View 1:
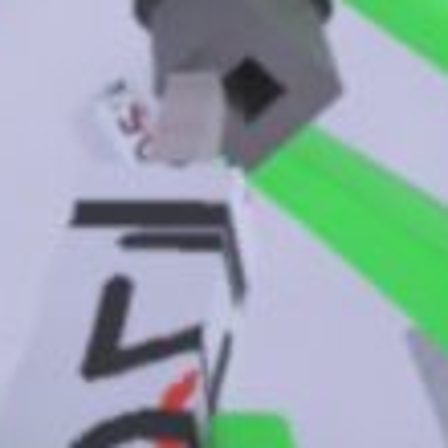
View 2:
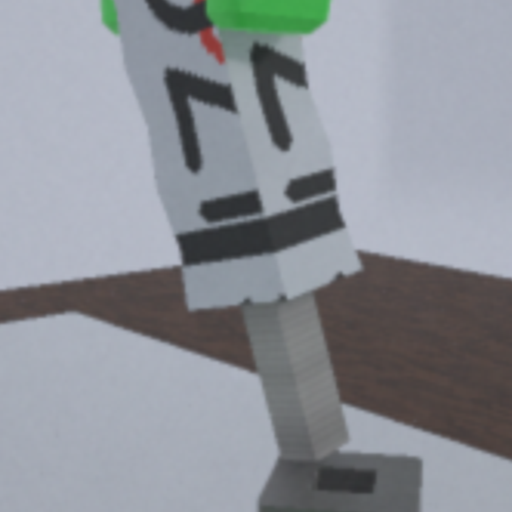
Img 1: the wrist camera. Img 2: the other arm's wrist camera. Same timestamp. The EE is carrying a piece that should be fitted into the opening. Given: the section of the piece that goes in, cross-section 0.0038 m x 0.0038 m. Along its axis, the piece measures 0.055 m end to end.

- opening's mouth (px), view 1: (248, 90)
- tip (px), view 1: (197, 91)
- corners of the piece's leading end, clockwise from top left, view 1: (169, 71), (217, 70), (226, 110), (177, 111)
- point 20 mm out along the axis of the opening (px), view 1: (277, 246)
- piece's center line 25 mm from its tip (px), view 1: (134, 353)
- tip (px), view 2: (315, 451)
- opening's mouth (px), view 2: (344, 479)
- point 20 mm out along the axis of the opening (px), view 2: (351, 205)
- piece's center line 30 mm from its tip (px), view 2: (216, 65)
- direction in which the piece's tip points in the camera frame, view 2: [0.25, 0.97, 0.04]
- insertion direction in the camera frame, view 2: [-0.02, 0.99, 0.10]
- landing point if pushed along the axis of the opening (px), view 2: (315, 461)
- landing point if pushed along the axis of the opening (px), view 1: (197, 86)

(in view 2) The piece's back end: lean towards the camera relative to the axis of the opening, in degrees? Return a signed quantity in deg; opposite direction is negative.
-3

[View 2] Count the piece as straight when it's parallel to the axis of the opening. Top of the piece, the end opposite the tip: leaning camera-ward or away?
Away

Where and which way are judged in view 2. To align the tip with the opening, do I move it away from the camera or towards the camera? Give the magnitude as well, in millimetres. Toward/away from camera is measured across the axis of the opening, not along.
towards, 3.4 mm

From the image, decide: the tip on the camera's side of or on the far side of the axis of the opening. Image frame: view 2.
far side

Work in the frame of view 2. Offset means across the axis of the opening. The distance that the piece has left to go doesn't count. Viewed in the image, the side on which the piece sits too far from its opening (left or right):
Left

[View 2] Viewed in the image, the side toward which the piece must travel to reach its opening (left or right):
Right

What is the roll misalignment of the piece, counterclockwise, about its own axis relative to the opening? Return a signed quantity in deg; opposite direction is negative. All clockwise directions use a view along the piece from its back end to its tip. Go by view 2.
-35

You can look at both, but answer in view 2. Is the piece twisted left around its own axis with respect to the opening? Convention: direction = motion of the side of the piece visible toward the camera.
yes

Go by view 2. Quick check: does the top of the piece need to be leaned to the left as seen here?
No.

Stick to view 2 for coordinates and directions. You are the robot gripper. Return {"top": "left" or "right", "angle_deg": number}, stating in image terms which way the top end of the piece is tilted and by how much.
{"top": "left", "angle_deg": 16}
